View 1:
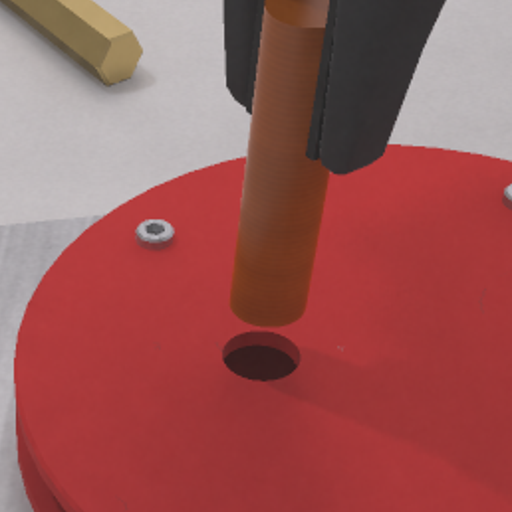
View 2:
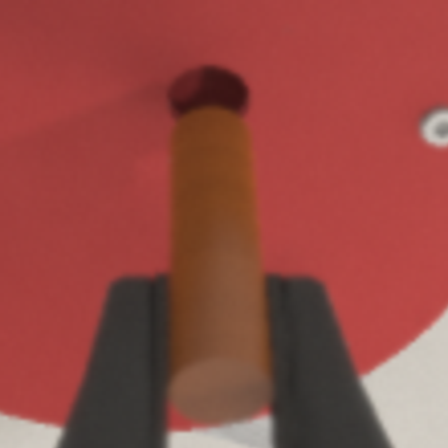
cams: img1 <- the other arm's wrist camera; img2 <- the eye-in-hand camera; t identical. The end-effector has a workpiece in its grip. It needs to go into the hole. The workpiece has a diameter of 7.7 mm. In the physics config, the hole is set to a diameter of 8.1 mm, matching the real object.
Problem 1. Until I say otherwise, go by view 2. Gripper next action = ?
It's lined up and straight, so guide it straight in.

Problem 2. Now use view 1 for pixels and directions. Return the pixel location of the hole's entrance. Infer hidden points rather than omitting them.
(261, 355)

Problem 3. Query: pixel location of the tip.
(267, 303)

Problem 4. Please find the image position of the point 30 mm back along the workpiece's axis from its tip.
(311, 4)

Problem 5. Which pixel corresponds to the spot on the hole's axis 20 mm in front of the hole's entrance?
(286, 184)

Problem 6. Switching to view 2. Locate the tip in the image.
(210, 141)

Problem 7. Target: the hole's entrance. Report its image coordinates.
(208, 100)

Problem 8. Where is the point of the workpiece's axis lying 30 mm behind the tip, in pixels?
(221, 393)

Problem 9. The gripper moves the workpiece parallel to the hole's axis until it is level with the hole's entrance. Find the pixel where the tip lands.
(208, 99)

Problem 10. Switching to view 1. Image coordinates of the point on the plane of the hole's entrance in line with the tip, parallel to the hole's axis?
(260, 356)

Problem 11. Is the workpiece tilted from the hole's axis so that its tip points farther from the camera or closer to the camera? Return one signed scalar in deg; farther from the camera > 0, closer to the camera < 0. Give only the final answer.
0
